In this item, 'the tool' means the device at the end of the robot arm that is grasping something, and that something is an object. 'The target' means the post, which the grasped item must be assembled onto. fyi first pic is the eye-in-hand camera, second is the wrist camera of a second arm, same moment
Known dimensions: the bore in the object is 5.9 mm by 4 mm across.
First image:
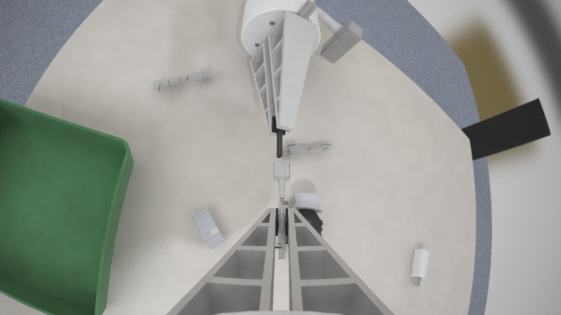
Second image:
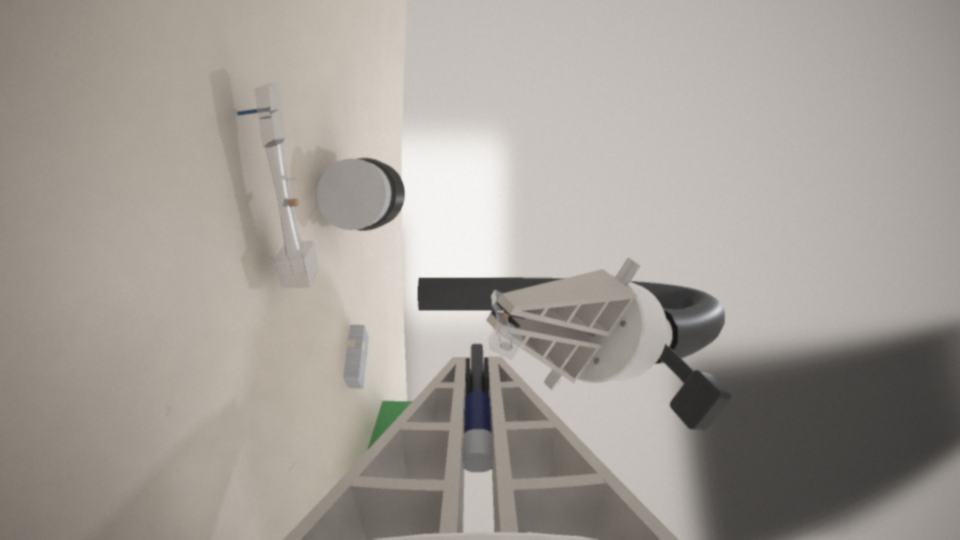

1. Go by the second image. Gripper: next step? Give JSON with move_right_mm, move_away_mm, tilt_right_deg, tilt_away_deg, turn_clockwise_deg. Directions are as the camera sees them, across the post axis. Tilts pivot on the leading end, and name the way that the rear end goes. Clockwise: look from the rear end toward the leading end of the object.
{"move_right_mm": -13.3, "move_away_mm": -6.7, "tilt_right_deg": 0, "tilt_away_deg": 0, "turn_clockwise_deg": 30}

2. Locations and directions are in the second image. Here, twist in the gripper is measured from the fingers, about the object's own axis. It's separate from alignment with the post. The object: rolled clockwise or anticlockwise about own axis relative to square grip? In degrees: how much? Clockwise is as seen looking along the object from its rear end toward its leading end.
0 degrees
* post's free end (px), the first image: (279, 157)
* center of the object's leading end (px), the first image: (281, 163)
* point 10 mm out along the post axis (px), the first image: (279, 169)
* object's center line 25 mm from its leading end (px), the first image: (281, 198)
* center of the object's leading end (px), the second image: (506, 346)
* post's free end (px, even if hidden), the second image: (476, 346)
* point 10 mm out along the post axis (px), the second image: (476, 336)
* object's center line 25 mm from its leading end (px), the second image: (503, 323)
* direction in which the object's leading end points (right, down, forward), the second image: [-0.01, 0.33, -0.94]
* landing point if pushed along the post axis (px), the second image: (507, 357)
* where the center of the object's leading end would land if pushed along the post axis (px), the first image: (281, 150)
